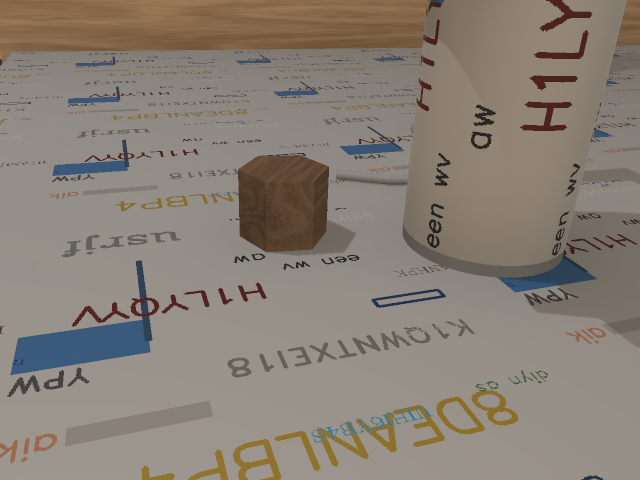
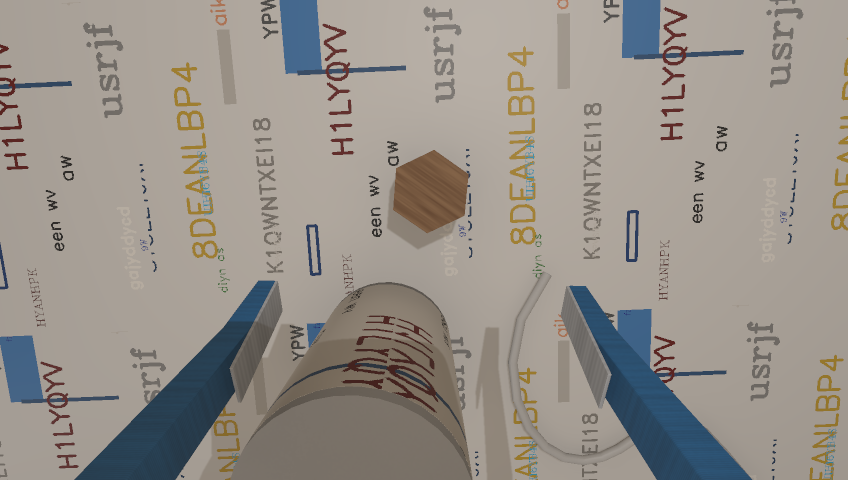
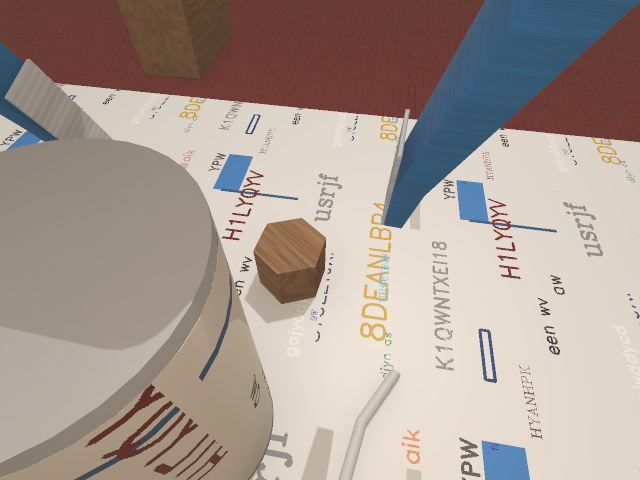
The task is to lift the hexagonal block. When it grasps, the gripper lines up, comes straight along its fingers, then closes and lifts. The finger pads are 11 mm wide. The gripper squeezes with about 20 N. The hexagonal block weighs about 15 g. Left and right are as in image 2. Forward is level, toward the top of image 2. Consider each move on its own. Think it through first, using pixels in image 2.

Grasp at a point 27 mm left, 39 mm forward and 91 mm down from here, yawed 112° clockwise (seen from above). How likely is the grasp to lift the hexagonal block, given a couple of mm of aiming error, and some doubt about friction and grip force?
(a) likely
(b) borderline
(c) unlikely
Open fingertips: [335, 249] and [402, 84]
Their height above the table: 5 mm
Way in: clear.
Between the pads: nothing. They close 9 mm to the side of it.
Answer: c

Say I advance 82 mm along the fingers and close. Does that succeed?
Open fingertips: [330, 192] and [517, 195]
Their height above the table: 19 mm
Way in: clear.
The fingers overlap it by 13 mm from their tips.
Width at the pads: 32 mm
Once gripped, the pads press on it head-on.
Weight: about 15 g
Center of mass: [430, 190]
The pads can hold that.
Answer: Yes.

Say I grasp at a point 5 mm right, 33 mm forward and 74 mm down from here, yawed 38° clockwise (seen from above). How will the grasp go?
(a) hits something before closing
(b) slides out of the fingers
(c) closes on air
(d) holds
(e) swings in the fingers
Open fingertips: [359, 121] and [506, 242]
Their height above the table: 22 mm
Way in: clear.
The fingers overlap it by 9 mm from their tips.
Width at the pads: 36 mm
Once gripped, the pads press on it head-on.
Weight: about 15 g
Center of mass: [430, 190]
The pads can hold that.
Answer: d

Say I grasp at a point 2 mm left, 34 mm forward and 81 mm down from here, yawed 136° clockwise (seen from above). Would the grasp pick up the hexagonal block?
Open fingertips: [353, 243] and [488, 117]
Their height above the table: 16 mm
Way in: clear.
The fingers overlap it by 16 mm from their tips.
Width at the pads: 33 mm
Once gripped, the pads press on it about 5° from head-on.
Weight: about 15 g
Center of mass: [430, 190]
The pads can hold that.
Answer: Yes
